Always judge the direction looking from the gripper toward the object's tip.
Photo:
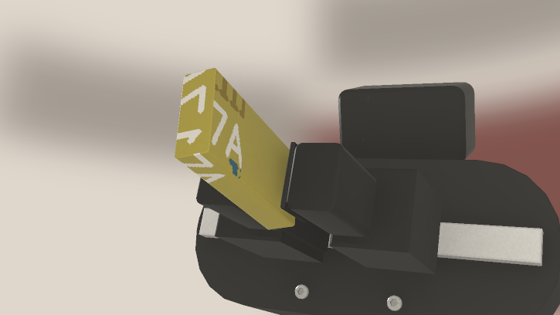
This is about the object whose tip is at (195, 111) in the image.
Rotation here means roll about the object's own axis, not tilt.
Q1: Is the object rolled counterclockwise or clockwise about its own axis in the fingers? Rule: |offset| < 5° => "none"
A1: Clockwise
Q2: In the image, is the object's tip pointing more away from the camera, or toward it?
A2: Toward
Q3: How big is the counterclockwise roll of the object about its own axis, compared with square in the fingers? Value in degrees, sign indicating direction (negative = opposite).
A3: -11
